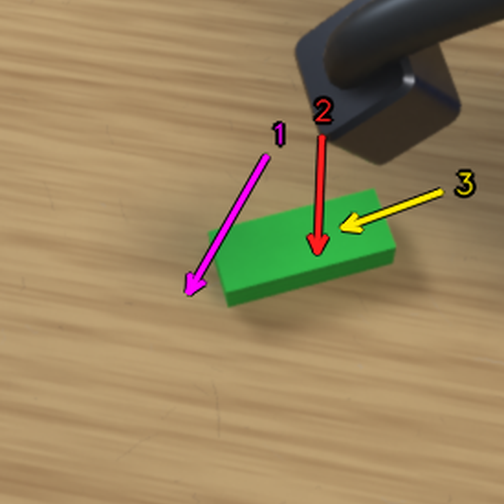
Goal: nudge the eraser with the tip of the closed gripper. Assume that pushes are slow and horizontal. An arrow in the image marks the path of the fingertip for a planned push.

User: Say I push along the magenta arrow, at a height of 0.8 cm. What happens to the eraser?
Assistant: It slides, and turns counterclockwise by about 35° (seen from above).
